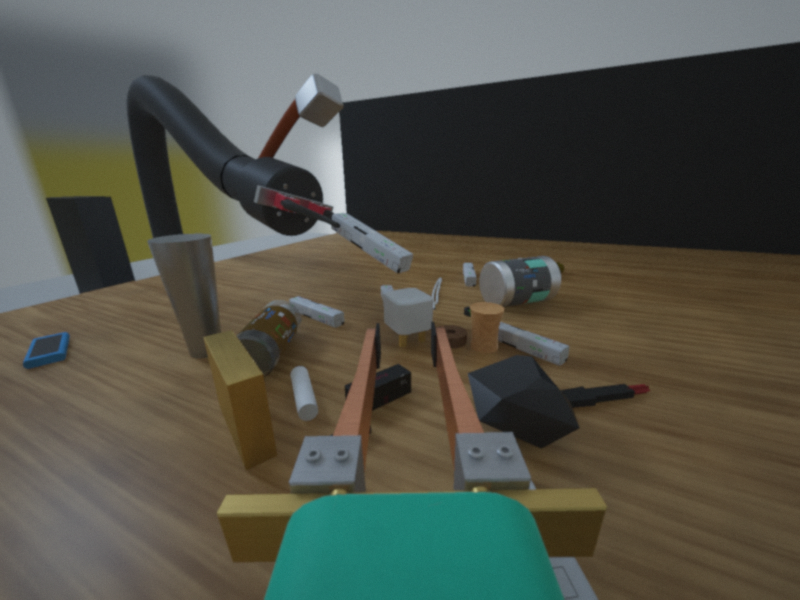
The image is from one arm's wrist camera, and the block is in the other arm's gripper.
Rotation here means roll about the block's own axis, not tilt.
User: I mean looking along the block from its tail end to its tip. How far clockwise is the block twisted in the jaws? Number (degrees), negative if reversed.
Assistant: 16
